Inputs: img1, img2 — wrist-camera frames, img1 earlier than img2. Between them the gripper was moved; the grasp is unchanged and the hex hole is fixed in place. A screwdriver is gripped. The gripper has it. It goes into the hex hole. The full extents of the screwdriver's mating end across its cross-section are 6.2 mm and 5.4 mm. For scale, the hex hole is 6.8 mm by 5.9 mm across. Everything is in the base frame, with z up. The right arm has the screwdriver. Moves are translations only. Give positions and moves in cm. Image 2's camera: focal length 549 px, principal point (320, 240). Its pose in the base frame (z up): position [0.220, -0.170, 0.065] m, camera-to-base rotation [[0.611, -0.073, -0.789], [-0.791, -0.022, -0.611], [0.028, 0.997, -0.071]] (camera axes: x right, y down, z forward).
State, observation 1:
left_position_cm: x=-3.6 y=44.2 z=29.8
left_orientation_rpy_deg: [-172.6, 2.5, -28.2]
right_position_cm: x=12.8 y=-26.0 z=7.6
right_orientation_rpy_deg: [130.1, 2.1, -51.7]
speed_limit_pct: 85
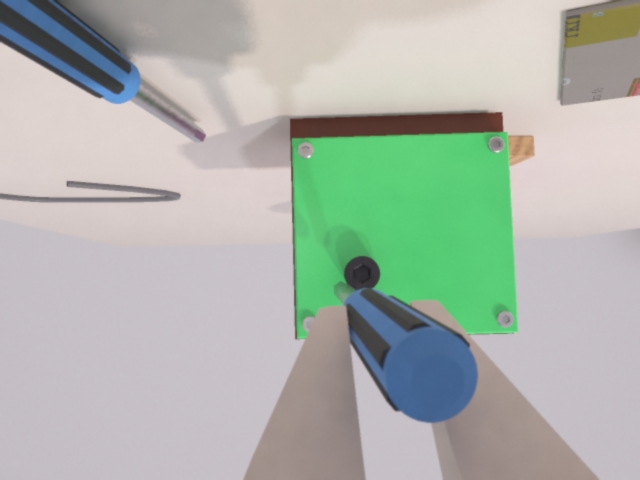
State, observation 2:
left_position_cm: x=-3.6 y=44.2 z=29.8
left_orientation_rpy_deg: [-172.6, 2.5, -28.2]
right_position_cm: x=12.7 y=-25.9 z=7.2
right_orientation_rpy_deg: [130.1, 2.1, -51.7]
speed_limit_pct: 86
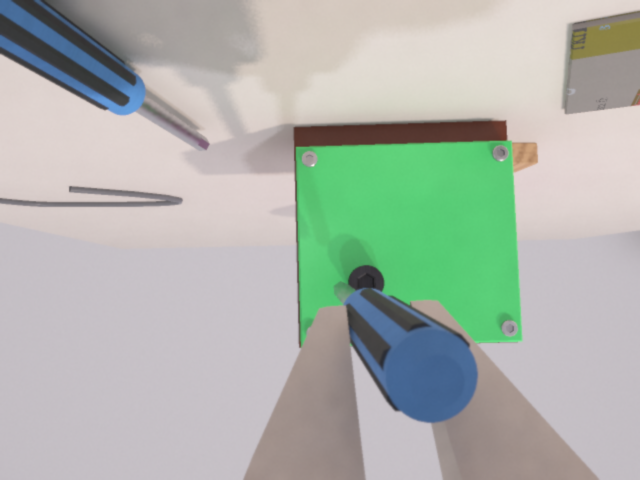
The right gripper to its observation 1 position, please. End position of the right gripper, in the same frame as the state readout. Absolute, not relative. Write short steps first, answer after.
Now at x=12.7 y=-25.9 z=7.2
Move by x=0.1 y=-0.1 z=0.4
x: 12.7 + 0.1 = 12.8
y: -25.9 - 0.1 = -26.0
z: 7.2 + 0.4 = 7.6
Answer: x=12.8 y=-26.0 z=7.6
